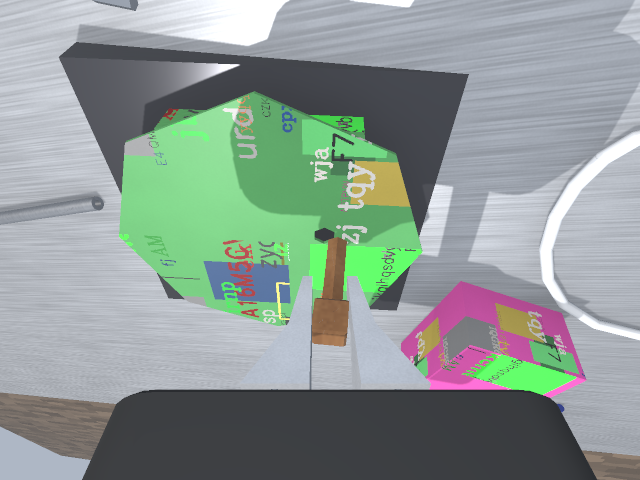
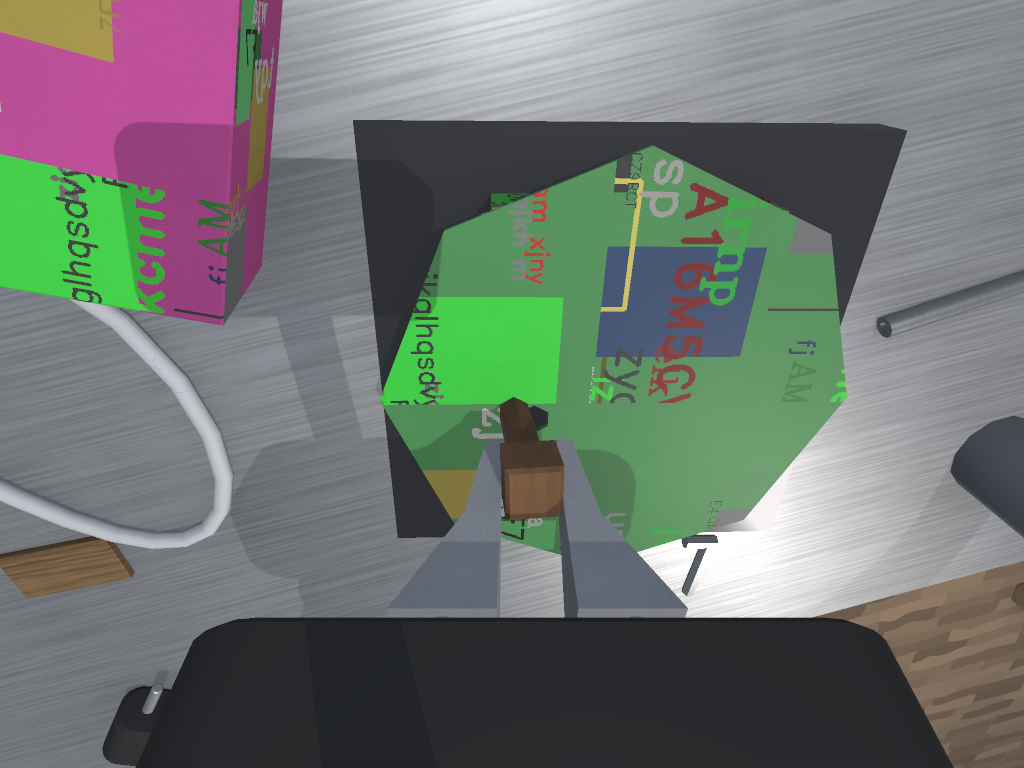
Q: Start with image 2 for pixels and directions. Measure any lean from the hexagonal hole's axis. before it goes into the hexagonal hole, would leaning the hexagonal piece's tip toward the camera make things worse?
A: no

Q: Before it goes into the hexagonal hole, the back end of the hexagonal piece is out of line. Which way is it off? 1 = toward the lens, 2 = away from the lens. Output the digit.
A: 1

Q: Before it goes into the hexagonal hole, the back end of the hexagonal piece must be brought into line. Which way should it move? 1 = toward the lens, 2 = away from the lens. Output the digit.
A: 2

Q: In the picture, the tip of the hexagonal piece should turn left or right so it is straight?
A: right

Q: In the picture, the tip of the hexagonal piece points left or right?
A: left

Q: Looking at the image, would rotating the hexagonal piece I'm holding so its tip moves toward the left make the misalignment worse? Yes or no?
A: Yes

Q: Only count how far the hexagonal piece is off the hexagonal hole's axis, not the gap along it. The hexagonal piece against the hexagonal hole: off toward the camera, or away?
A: toward the camera

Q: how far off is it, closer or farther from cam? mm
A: closer, 4.5 mm

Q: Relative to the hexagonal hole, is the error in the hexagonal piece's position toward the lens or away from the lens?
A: Toward the lens

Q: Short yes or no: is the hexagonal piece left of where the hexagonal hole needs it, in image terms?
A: Yes

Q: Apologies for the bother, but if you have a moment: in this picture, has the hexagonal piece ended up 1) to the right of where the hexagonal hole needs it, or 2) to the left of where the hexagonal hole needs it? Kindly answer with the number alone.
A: 2
